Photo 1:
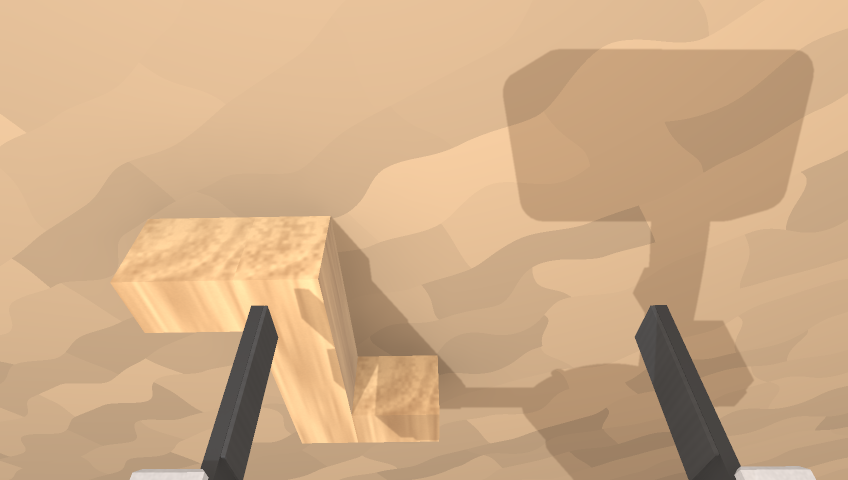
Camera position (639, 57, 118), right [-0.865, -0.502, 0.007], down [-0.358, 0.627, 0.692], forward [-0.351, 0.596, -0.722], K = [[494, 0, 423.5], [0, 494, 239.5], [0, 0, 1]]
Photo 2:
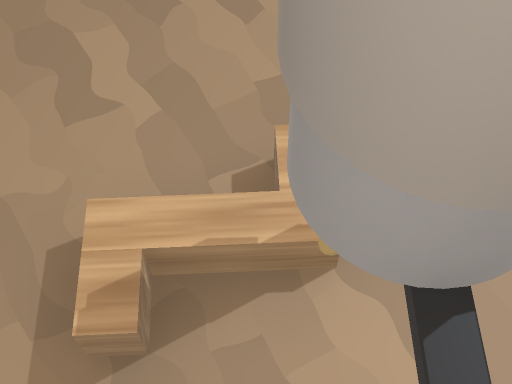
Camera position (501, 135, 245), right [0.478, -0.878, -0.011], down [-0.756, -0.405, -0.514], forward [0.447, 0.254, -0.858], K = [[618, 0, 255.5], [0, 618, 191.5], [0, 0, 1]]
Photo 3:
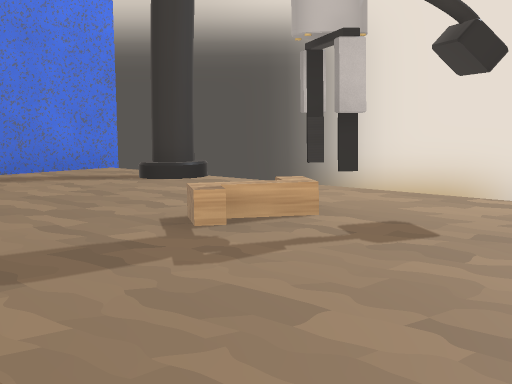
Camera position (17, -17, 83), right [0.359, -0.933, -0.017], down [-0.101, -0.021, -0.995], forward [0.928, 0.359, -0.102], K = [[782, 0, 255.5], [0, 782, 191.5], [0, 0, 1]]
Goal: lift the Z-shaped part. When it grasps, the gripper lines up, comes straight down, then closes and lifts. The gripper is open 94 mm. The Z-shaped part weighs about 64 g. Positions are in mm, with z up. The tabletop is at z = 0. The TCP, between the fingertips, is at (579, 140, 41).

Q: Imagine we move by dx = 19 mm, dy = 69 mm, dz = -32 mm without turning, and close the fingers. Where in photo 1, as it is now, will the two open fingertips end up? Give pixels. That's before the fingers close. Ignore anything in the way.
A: (183, 335) and (436, 334)

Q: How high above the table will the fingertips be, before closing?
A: 9 mm

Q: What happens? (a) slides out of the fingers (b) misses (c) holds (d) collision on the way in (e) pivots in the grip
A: c

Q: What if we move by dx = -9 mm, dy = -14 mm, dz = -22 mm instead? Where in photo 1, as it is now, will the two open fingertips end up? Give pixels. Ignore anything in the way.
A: (339, 238) and (677, 238)

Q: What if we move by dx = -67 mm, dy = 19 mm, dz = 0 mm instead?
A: (455, 414) and (743, 413)

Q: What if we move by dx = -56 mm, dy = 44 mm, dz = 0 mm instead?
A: (390, 437) and (660, 436)

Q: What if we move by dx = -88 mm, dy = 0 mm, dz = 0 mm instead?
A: (542, 404) and (837, 403)
